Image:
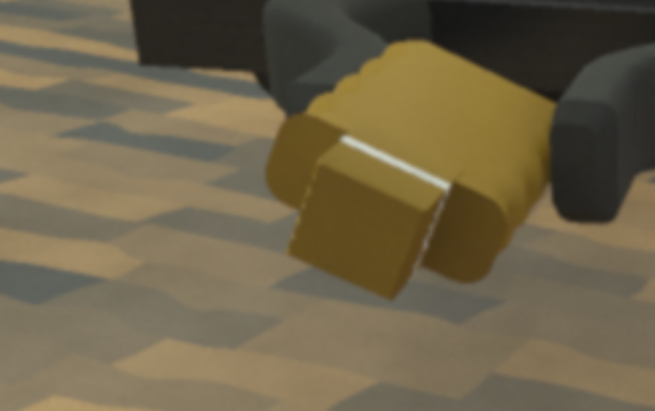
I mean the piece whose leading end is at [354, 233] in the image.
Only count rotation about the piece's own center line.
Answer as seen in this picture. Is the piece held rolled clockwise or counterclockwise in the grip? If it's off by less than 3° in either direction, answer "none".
clockwise

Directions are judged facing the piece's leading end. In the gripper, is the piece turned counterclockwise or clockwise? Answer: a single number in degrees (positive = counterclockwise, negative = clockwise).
-23

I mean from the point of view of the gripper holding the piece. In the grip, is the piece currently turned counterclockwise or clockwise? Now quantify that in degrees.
counterclockwise, 23°
